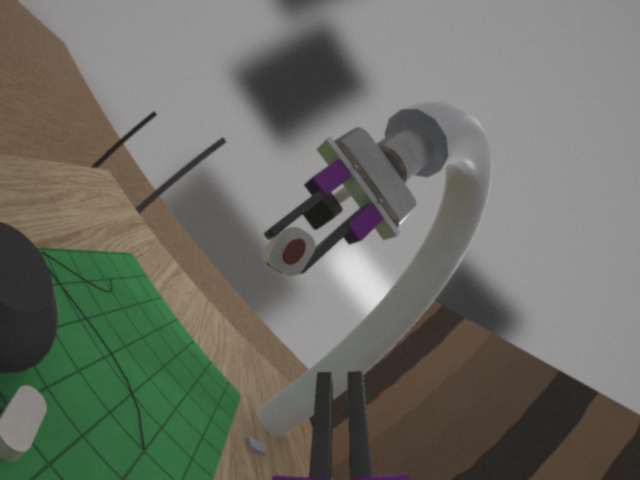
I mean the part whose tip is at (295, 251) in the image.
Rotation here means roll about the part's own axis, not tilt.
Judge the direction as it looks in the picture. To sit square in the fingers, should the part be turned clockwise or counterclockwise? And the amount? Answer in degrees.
19° clockwise

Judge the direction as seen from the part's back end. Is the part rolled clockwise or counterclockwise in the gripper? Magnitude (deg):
19° clockwise

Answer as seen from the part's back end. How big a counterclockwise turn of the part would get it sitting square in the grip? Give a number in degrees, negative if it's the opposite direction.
19
